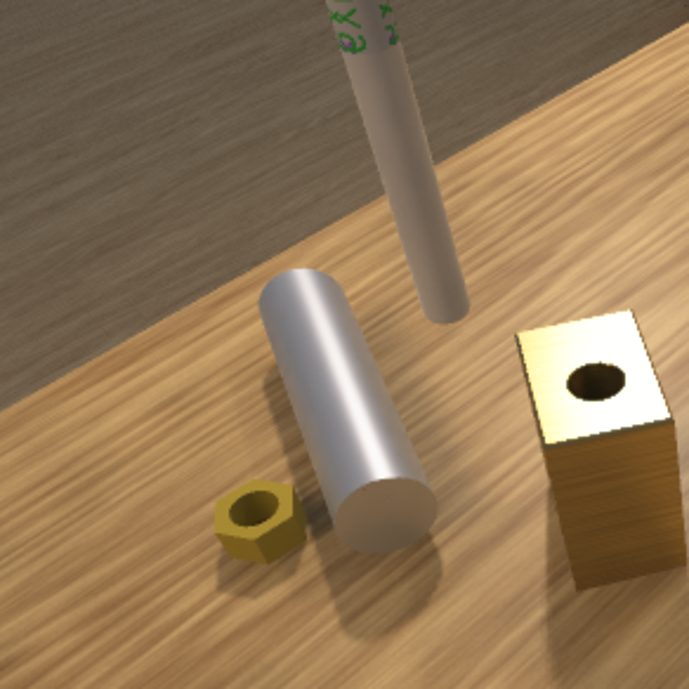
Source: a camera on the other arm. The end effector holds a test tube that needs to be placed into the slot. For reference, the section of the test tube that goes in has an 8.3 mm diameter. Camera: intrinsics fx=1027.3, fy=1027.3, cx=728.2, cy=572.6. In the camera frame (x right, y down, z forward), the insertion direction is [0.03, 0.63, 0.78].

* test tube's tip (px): (448, 311)
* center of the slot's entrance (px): (596, 381)
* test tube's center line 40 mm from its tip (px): (379, 76)
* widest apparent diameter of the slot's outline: 59 px
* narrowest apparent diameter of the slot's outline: 38 px
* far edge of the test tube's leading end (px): (446, 299)
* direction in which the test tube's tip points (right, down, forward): [0.04, 0.66, 0.75]
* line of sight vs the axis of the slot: 50.0 degrees
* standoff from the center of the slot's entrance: 16.8 mm
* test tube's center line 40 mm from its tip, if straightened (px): (381, 82)
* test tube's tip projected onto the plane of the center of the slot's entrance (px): (469, 385)
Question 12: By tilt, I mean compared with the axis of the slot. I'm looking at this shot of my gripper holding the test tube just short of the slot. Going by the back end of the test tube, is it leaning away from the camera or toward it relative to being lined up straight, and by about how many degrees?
Away from the camera, 2.6°
